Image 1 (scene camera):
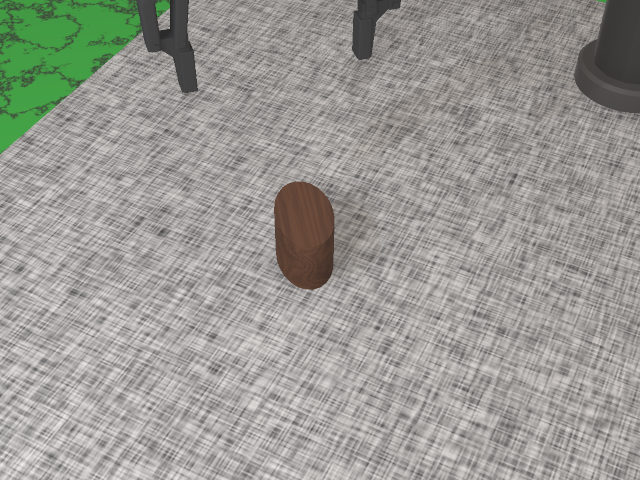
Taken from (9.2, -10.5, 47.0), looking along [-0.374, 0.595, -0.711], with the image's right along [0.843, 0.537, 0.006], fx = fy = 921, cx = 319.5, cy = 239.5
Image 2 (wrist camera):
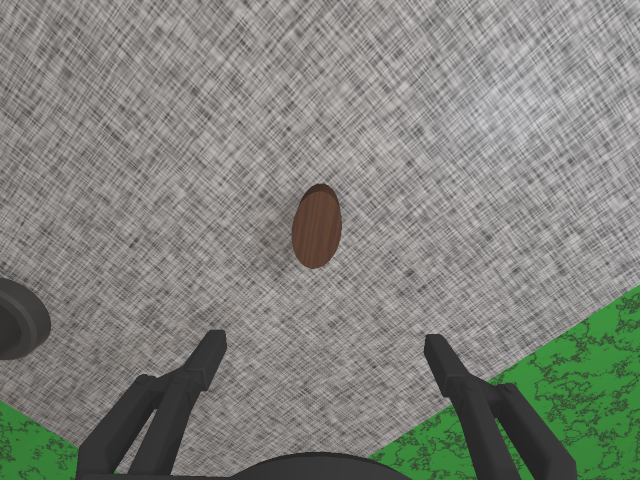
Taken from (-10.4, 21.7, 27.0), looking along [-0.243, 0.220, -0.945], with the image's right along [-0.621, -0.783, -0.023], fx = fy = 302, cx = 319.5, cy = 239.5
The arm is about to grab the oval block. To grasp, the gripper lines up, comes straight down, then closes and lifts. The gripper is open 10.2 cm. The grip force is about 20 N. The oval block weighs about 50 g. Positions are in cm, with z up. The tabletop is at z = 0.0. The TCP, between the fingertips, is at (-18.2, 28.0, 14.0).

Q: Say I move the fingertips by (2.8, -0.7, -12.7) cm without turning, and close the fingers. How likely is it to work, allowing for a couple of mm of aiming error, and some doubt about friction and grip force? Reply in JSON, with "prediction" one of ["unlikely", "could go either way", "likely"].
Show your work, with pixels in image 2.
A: Open fingertips: (255, 223) and (370, 225)
Their height above the table: 1.3 cm
Way in: clear.
The fingers overlap it by 2.8 cm from their tips.
Width at the pads: 3.9 cm
Once gripped, the pads press on it head-on.
Weight: about 50 g
Center of mass: (317, 224), 0.2 cm horizontally from the middle of where it's gripped
The pads can hold that.
Answer: {"prediction": "likely"}
